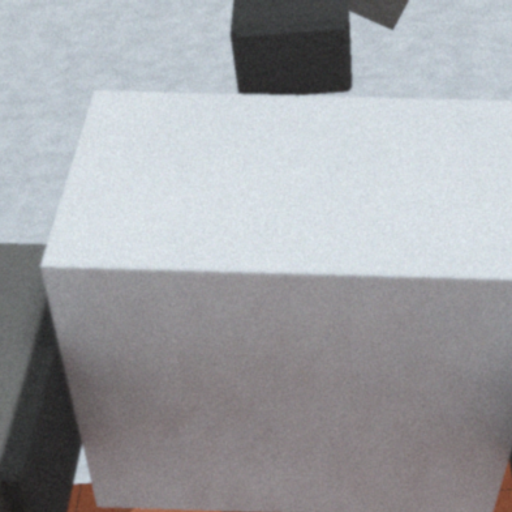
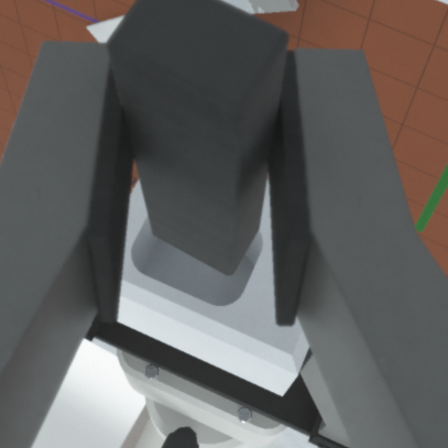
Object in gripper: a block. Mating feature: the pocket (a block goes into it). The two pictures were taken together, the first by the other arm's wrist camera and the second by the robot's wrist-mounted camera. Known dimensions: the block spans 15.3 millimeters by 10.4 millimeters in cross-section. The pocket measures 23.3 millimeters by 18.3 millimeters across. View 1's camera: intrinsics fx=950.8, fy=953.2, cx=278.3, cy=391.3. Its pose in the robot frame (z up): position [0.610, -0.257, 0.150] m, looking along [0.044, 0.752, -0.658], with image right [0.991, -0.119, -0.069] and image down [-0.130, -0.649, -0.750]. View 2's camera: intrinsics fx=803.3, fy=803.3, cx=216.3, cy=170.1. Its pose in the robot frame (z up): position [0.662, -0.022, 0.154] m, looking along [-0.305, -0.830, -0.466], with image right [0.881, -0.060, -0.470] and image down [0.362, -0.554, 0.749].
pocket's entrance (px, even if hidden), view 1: (261,192)
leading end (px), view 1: (292,64)
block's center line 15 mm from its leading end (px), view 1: (293,6)
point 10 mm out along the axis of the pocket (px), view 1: (264,143)
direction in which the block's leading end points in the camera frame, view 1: [-0.02, 0.76, -0.65]
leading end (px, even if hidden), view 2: (205,230)
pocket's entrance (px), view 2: (197,247)
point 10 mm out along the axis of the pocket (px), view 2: (197,230)
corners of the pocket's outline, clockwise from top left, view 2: (163,184), (270,230), (233,314), (122,265)
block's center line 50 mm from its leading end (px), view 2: (199,85)
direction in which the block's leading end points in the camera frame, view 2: [0.00, 0.38, 0.92]
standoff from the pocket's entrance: 23 mm
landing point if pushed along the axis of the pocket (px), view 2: (204,269)
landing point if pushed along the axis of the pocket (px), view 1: (287,167)
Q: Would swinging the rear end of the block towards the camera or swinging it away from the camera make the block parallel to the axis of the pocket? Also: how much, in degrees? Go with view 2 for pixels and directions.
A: away, 1 deg
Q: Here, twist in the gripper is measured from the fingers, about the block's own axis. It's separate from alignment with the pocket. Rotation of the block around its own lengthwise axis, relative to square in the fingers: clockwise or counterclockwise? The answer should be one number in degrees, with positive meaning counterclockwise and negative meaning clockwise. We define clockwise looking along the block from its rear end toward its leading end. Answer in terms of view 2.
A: -29
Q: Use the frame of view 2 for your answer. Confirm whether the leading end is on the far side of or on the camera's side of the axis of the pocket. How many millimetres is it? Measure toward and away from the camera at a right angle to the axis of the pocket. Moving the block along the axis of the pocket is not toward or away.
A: camera's side, 4 mm
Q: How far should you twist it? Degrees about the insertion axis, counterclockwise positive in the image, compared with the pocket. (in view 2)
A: +6
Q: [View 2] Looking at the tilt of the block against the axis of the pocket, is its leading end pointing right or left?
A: right
